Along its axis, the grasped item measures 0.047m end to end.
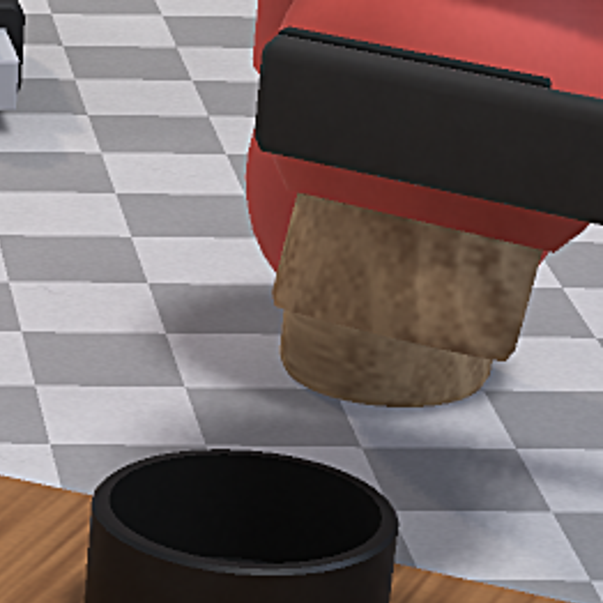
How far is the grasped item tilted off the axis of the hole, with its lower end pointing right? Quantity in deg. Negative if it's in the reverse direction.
-9
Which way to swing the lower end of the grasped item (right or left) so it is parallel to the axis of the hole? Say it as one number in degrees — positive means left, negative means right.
-9
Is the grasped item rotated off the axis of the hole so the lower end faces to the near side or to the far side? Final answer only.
Near side
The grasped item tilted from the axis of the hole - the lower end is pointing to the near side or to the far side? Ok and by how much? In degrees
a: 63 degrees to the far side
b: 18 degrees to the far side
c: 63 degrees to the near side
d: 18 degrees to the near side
d
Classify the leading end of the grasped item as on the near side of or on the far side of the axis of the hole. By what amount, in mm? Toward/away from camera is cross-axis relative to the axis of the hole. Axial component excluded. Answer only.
Far side, 20 mm
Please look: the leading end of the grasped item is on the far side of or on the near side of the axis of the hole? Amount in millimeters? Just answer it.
Far side, 20 mm
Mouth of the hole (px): (245, 506)
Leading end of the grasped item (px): (389, 333)
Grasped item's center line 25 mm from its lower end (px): (462, 63)
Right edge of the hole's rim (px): (381, 519)
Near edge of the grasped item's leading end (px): (397, 339)
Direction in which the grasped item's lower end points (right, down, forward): [-0.22, 0.95, 0.21]
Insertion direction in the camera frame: [-0.02, 0.87, 0.49]
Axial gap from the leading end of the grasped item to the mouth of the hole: 10 mm
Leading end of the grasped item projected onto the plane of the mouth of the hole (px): (377, 432)
